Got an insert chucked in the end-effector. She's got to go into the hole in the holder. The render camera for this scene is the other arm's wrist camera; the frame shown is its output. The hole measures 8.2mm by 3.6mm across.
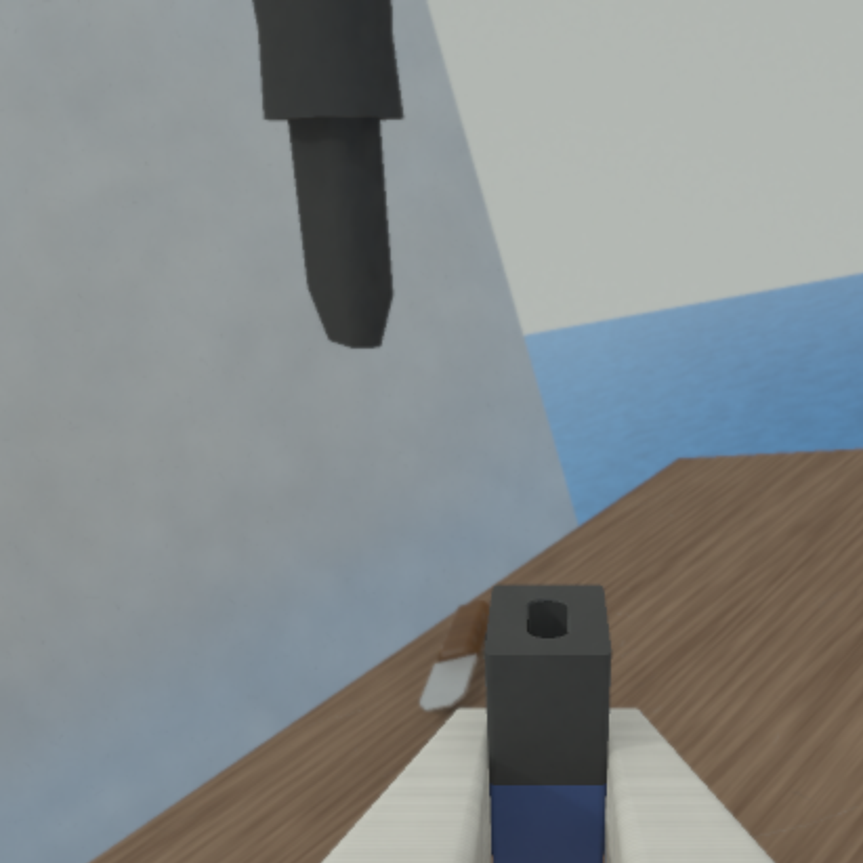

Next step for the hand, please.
Roll the insert 34° clockwise, as seen from its back end. Move the insert 13.1 mm right and 12.6 mm farther from the camera. Then slide it straight in.
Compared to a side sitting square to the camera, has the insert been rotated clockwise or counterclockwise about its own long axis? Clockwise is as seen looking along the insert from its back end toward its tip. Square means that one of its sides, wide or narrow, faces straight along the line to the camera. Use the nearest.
counterclockwise
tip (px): (354, 342)
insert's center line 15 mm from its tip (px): (325, 44)
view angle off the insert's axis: 81°
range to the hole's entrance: 8.6 cm
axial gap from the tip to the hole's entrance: 24.5 mm
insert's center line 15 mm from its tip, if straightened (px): (325, 44)
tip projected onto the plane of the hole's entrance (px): (388, 690)
